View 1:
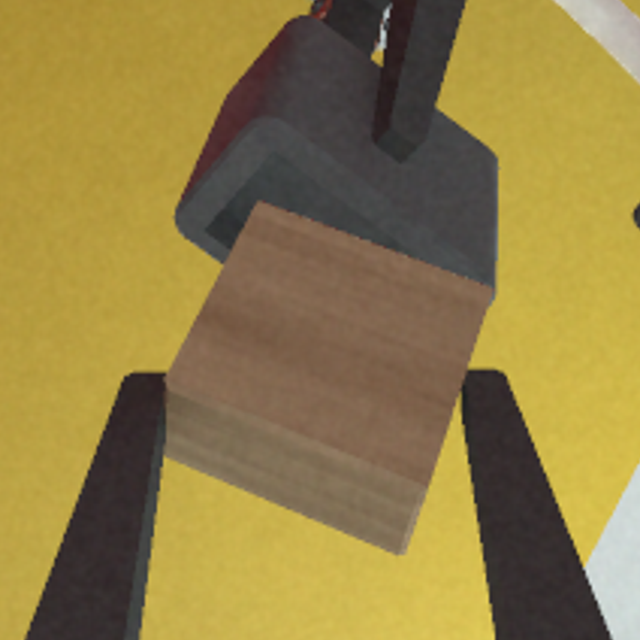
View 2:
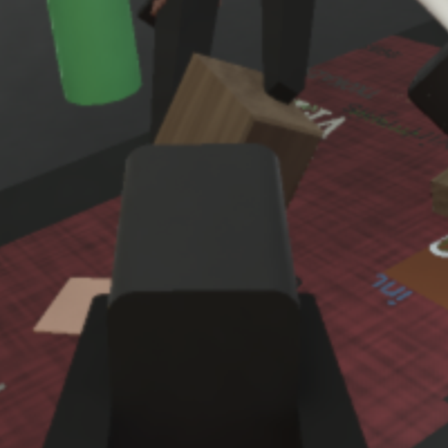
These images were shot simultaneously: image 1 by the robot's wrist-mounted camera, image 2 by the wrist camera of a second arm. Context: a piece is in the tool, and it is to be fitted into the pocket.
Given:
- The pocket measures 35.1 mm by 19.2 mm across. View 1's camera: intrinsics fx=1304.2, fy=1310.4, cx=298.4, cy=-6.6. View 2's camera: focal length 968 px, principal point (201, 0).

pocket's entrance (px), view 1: (326, 256)
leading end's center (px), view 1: (366, 278)
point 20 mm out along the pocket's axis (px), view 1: (308, 334)
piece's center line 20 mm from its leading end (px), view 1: (317, 395)
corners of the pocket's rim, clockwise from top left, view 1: (273, 150), (452, 281), (377, 356), (203, 230)
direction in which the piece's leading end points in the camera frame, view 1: [0.36, -0.61, 0.70]
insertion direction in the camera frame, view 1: [0.15, -0.37, 0.92]
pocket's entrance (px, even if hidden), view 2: (201, 257)
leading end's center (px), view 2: (255, 198)
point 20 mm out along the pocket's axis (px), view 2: (200, 197)
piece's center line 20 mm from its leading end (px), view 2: (217, 151)
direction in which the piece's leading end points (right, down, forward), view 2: [0.38, 0.35, -0.86]
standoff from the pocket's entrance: 17.0 mm
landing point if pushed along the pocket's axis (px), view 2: (260, 250)
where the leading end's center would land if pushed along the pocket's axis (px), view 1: (377, 215)
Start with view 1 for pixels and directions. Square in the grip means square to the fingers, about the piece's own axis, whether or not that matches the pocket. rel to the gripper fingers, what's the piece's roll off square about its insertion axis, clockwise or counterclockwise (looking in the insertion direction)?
clockwise
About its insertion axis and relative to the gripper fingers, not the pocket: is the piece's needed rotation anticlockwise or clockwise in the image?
anticlockwise
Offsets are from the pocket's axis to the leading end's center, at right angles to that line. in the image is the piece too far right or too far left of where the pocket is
too far right
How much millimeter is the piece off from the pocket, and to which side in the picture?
6.5 mm to the right
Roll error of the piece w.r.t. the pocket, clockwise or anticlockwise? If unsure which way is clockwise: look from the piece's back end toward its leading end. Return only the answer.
anticlockwise
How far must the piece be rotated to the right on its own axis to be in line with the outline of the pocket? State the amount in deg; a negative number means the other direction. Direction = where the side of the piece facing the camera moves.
26
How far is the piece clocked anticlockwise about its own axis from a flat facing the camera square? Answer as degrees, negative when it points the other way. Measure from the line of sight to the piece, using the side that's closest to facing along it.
6
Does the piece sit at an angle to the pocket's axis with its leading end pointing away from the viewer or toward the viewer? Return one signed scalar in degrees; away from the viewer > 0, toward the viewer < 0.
-20
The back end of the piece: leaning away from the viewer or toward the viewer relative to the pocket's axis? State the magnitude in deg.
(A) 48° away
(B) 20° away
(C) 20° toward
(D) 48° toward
B
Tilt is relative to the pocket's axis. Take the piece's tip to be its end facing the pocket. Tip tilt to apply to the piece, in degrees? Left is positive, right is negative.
+10°
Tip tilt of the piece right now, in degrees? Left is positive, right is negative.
-10°
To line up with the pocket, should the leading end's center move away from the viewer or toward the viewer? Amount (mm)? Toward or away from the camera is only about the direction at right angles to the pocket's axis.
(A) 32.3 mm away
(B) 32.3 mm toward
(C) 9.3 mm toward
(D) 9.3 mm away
D
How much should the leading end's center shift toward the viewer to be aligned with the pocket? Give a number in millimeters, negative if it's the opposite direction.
-9.3
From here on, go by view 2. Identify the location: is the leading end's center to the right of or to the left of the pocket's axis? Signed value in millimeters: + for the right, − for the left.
11.3
